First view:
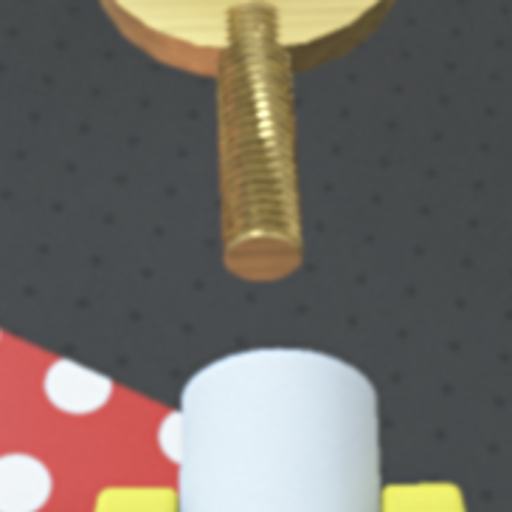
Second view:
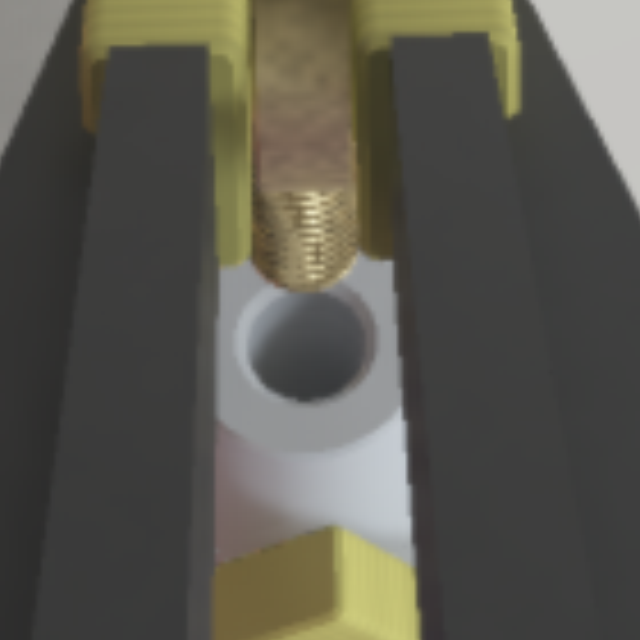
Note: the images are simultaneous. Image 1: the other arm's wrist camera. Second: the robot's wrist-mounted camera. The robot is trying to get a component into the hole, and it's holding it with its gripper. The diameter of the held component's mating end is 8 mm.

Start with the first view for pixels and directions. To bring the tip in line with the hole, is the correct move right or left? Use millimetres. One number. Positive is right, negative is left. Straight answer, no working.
1.4
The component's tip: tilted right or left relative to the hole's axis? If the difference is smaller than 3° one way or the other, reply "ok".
ok
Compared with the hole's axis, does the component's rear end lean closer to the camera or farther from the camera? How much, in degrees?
0°
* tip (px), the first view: x=263, y=258
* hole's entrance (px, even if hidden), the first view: x=279, y=400
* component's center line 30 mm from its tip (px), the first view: x=252, y=35
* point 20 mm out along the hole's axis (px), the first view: x=277, y=228
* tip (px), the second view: x=303, y=241
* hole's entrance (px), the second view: x=306, y=339
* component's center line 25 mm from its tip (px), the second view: x=298, y=41
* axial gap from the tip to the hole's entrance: 16.3 mm
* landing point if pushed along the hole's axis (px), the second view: x=305, y=357
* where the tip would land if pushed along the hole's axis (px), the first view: x=264, y=401
